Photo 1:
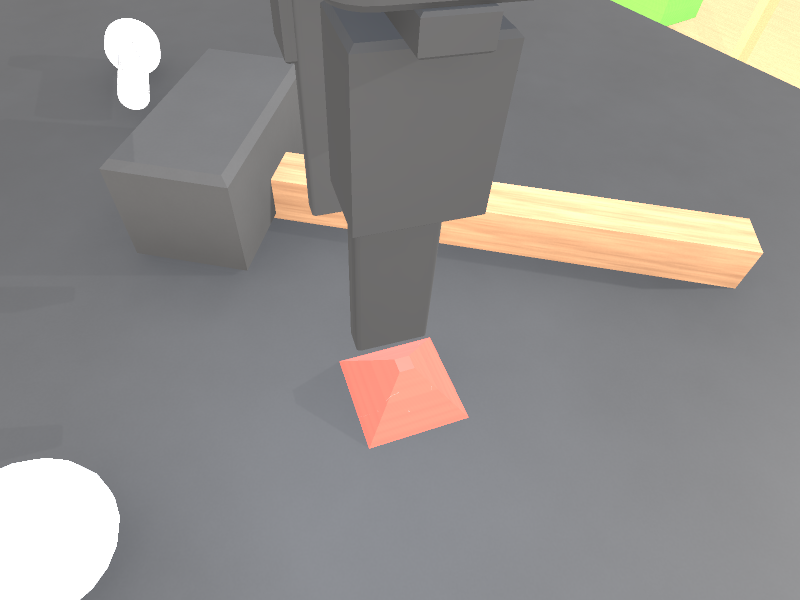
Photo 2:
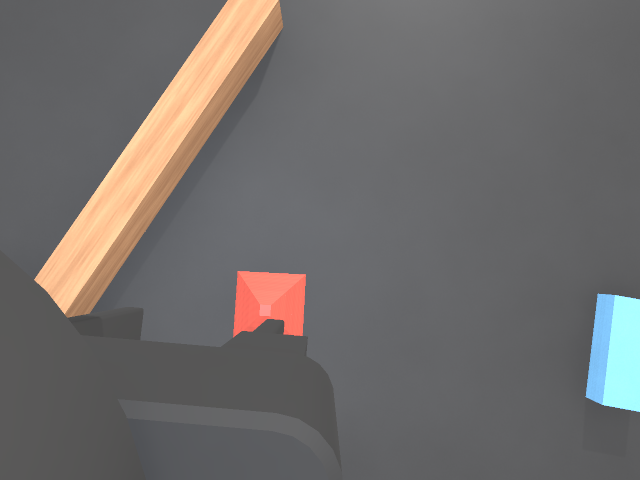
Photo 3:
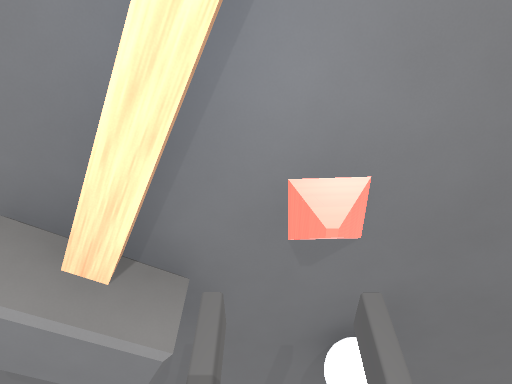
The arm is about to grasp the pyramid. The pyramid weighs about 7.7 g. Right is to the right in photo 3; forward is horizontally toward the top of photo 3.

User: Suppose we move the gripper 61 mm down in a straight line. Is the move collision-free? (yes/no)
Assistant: no
